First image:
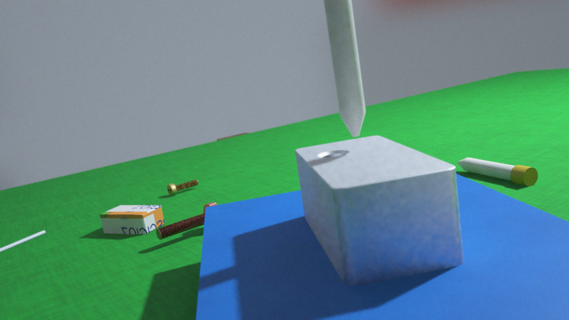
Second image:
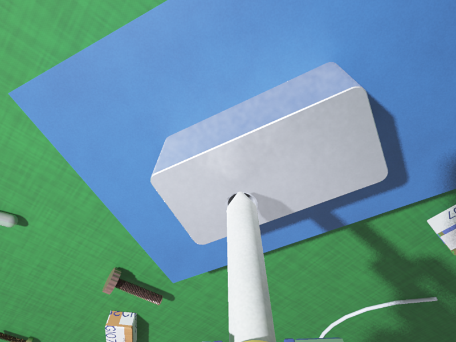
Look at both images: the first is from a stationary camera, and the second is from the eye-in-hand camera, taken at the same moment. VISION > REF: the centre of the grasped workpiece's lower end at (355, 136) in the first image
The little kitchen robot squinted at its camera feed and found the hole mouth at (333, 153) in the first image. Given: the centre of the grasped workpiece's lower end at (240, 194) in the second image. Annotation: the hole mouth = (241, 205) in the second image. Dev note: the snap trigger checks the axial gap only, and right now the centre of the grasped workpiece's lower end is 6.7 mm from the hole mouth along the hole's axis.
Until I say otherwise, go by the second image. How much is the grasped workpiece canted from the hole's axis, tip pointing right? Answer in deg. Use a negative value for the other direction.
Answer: -1
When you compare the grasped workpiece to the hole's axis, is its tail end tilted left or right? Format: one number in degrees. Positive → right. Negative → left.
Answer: +1
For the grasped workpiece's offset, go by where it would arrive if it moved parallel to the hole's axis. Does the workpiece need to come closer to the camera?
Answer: No.
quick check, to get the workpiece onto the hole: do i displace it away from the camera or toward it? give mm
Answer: away from the camera, 10.7 mm
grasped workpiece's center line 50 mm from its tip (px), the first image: (339, 16)
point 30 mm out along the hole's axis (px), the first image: (324, 85)
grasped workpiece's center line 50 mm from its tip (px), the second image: (249, 310)
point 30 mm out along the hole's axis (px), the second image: (243, 259)
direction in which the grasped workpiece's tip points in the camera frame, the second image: [-0.02, -0.54, 0.84]
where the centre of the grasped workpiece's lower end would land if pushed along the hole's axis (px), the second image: (240, 184)
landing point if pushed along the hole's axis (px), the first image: (357, 151)
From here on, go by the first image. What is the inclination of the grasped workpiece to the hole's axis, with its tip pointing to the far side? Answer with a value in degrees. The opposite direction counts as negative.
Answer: +1
